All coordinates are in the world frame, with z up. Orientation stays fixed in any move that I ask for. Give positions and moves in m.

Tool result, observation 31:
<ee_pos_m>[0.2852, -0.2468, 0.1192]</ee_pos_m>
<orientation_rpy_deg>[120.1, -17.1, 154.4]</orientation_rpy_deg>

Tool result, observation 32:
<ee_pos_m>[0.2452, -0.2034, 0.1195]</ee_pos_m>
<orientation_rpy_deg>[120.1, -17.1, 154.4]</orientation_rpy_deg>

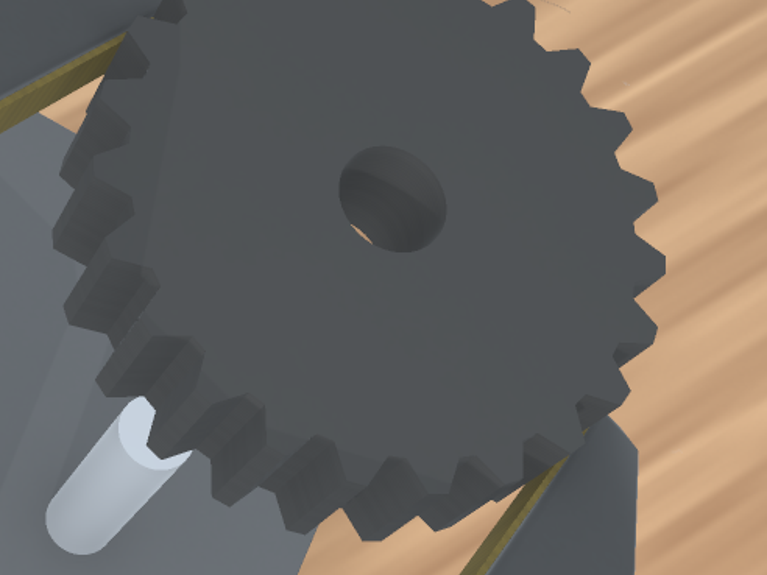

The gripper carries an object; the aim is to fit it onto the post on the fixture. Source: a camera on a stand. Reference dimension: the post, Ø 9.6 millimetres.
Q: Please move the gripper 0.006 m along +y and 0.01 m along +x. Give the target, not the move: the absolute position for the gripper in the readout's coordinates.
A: [0.2552, -0.1974, 0.1195]
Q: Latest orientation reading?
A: [120.1, -17.1, 154.4]
